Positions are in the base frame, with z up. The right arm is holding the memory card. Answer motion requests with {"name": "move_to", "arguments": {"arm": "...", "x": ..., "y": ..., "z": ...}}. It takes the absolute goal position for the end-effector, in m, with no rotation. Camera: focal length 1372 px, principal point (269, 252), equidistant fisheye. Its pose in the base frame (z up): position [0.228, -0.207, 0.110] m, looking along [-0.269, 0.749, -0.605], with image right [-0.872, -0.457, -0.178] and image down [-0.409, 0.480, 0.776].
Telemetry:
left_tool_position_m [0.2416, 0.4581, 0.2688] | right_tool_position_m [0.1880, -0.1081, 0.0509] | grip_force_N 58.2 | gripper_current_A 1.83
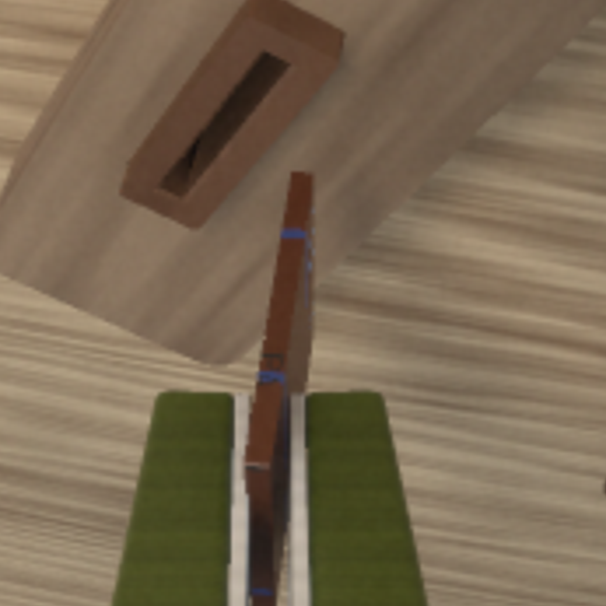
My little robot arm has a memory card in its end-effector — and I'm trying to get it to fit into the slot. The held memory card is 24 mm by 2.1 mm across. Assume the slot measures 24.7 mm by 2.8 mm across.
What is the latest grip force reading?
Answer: 58.2 N

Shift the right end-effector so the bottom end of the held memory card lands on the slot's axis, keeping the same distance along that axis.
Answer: {"name": "move_to", "arguments": {"arm": "right", "x": 0.1994, "y": -0.1081, "z": 0.0509}}
